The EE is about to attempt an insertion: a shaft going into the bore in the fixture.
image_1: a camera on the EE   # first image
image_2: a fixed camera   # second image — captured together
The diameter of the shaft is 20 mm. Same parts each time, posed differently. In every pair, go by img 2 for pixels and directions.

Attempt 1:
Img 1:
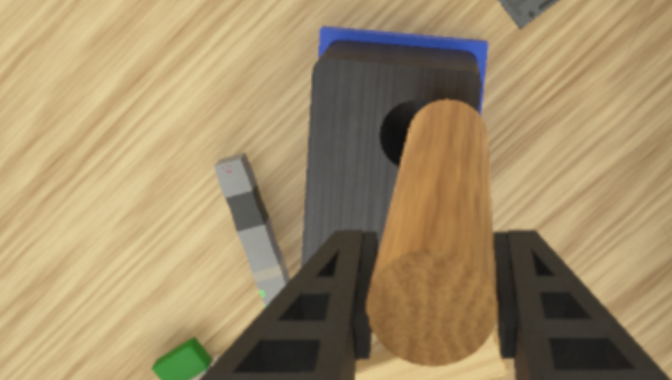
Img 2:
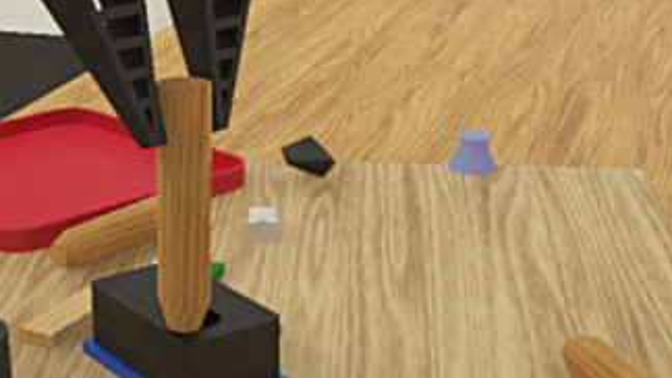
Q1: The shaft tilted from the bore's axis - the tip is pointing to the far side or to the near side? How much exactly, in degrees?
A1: Near side, 2°
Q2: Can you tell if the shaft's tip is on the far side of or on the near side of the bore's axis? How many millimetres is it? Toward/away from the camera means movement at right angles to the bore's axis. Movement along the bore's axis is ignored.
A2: Near side, 8.3 mm
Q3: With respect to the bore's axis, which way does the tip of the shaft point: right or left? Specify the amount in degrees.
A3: Left, 1°
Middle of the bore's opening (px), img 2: (195, 318)
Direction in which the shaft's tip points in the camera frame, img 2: [0.00, 0.91, 0.42]

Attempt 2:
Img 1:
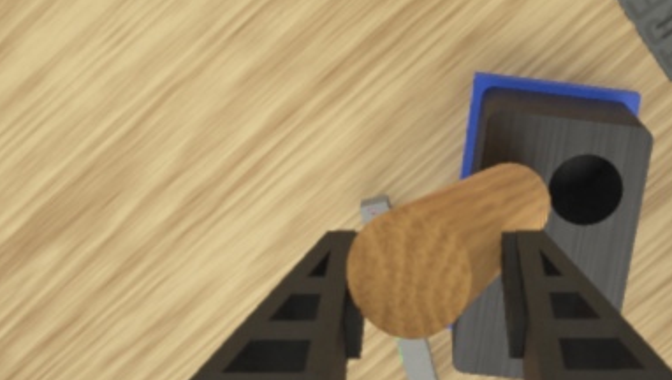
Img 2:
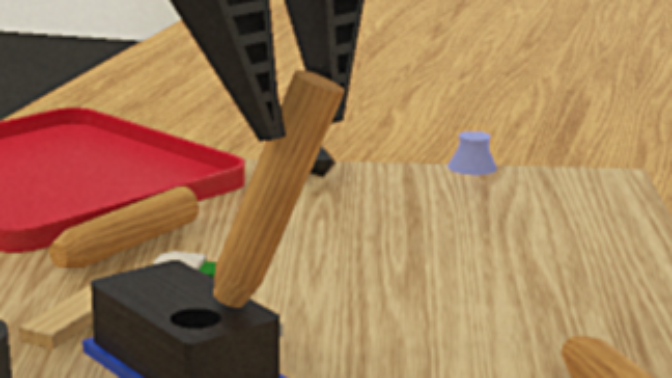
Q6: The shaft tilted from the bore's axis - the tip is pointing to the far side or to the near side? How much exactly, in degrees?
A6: Near side, 1°
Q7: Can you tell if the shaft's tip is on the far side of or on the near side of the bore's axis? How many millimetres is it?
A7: Far side, 12.7 mm
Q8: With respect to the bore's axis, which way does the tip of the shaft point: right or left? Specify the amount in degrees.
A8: Left, 21°
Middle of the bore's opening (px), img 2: (195, 318)
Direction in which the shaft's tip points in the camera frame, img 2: [-0.36, 0.84, 0.41]

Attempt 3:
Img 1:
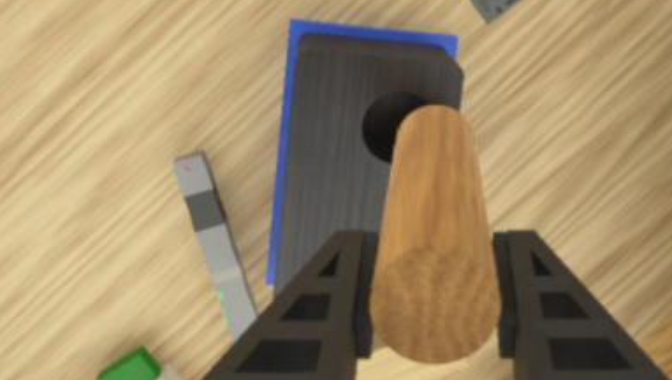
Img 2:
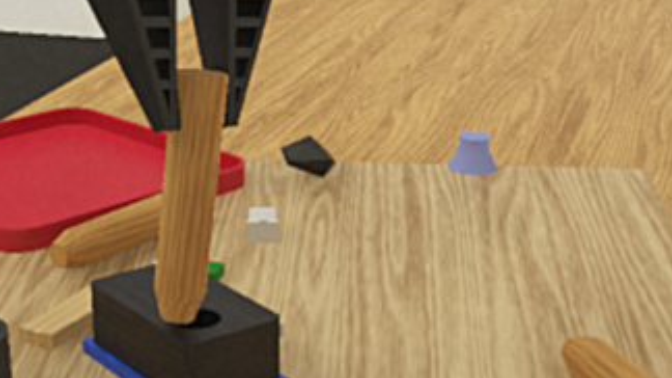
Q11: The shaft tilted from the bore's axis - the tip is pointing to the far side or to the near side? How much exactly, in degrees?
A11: Near side, 6°
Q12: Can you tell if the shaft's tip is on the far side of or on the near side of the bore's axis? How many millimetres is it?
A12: Near side, 6.1 mm
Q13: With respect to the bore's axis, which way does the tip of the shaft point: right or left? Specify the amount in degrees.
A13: Left, 6°
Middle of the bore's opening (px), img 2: (195, 318)
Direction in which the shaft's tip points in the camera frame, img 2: [-0.10, 0.93, 0.35]

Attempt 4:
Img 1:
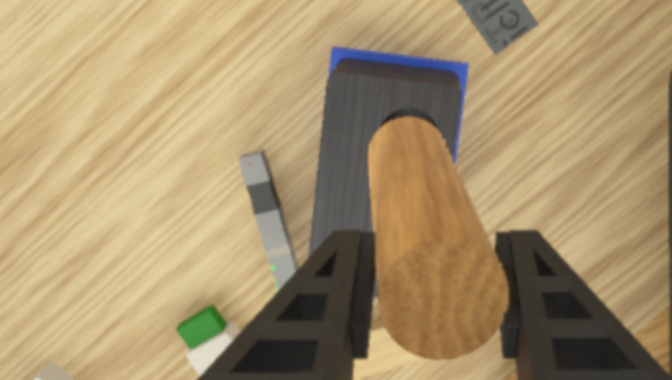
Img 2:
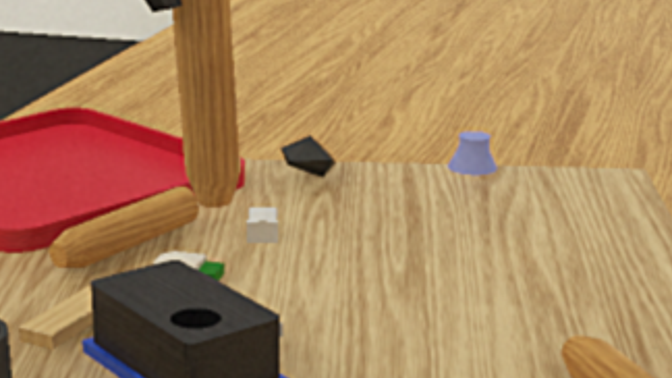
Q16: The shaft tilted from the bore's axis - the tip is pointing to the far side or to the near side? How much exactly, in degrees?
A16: Far side, 5°
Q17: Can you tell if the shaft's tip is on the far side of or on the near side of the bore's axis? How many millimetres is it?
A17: Near side, 10.2 mm
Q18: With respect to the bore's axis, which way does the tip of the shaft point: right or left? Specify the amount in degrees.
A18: Right, 4°
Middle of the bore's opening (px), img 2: (195, 318)
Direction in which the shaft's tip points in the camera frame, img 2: [0.07, 0.85, 0.52]

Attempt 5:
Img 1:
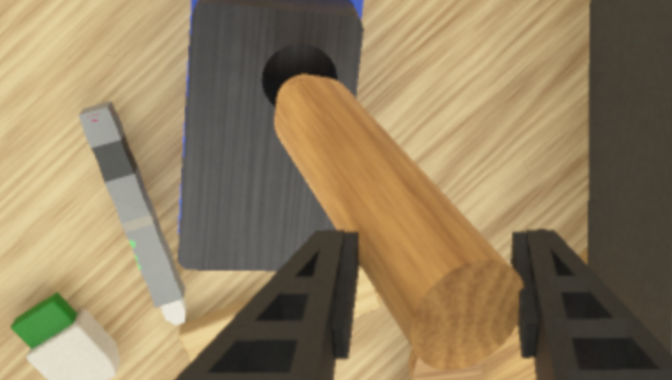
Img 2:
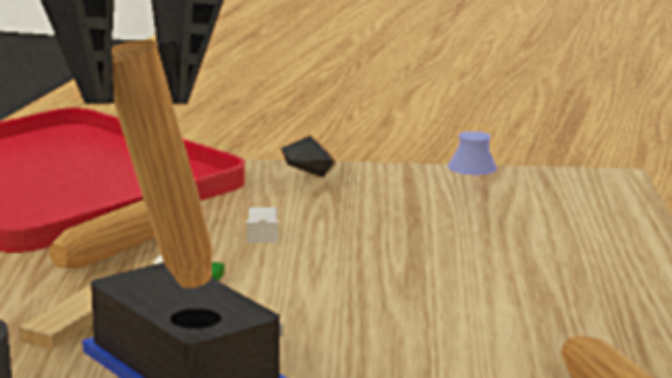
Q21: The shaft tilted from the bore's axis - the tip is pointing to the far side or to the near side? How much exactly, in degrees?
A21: Far side, 6°
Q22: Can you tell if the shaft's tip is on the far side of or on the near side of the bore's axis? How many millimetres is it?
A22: Near side, 0.1 mm
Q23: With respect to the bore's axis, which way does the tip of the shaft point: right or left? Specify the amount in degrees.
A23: Right, 14°
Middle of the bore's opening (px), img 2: (195, 318)
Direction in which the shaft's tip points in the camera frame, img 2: [0.25, 0.82, 0.52]
